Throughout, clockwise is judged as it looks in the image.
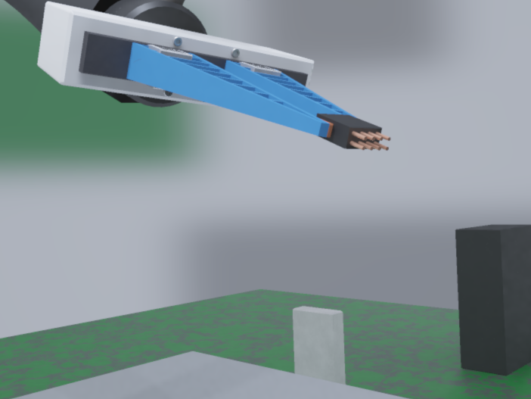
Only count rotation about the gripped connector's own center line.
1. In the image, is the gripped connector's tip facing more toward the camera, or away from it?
toward
